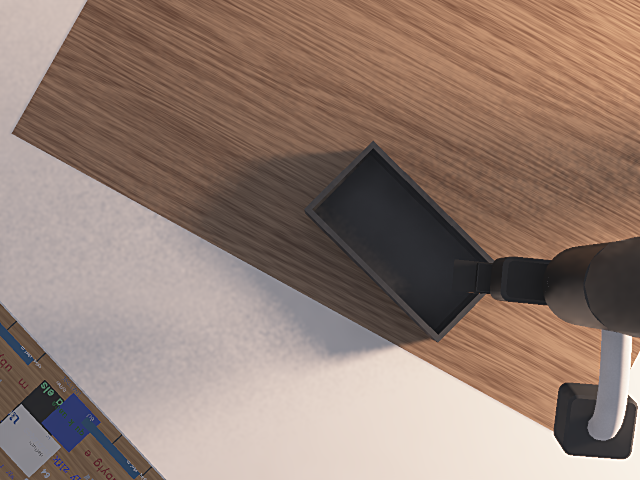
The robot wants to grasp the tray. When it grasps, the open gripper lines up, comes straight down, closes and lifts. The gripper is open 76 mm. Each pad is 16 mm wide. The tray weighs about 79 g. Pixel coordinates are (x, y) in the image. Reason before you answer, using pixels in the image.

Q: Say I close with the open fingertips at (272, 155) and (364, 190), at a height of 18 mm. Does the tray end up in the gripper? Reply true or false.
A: Way in: clear.
The fingers overlap it by 20 mm from their tips.
Width at the pads: 10 mm
Once gripped, the pads press on it head-on.
Weight: about 79 g
Center of mass: (402, 242), 68 mm horizontally from the middle of where it's gripped
The pads can hold that.
Answer: true
